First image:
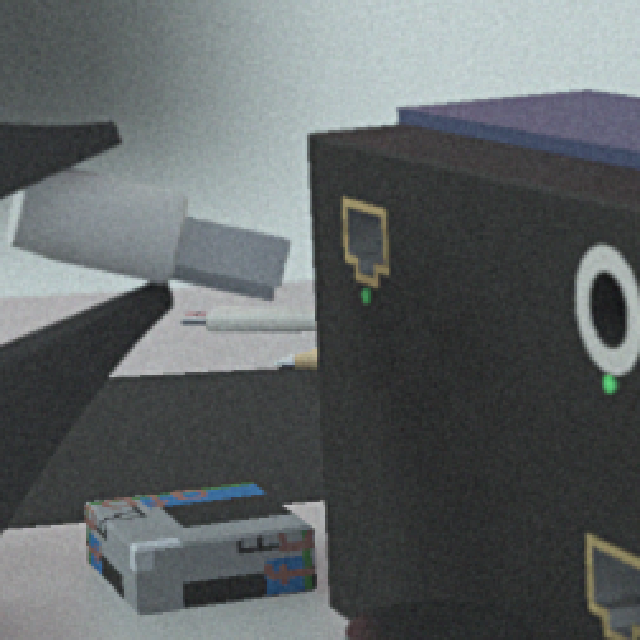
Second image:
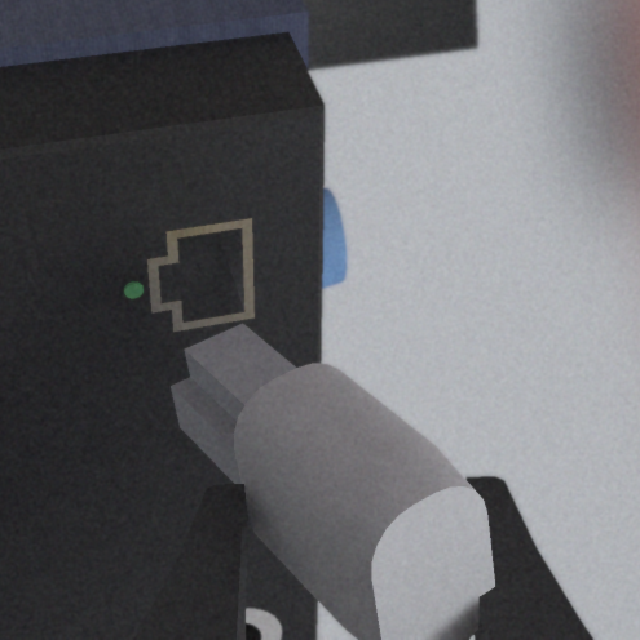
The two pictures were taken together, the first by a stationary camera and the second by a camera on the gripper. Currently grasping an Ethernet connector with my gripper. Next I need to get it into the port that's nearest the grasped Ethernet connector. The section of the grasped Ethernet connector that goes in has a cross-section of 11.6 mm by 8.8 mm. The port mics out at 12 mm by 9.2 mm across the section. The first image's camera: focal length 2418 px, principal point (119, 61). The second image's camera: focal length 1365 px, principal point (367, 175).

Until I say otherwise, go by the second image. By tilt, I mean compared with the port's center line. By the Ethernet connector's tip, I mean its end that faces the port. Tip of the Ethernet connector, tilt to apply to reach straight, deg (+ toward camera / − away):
10.3°

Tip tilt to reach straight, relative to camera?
10.3° toward the camera.

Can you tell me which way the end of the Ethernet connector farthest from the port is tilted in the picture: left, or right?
Right

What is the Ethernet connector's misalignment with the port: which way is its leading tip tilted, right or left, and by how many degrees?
Left, 18.6 degrees

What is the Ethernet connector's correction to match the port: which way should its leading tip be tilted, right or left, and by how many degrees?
Right, 18.6 degrees

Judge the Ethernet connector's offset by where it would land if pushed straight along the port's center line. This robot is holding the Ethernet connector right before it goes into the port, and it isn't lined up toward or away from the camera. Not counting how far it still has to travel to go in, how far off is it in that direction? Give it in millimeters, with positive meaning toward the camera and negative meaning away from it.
-1.8 mm

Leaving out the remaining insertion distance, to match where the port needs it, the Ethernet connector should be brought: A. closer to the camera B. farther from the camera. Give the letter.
A

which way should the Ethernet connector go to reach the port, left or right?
right

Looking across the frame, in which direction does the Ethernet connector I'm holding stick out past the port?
To the left.

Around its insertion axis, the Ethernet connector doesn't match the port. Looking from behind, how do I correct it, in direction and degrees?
Clockwise by 4.0°

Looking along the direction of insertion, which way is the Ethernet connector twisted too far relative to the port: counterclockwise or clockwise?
counterclockwise

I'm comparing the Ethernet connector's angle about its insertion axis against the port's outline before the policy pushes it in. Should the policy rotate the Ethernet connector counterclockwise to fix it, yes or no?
No.
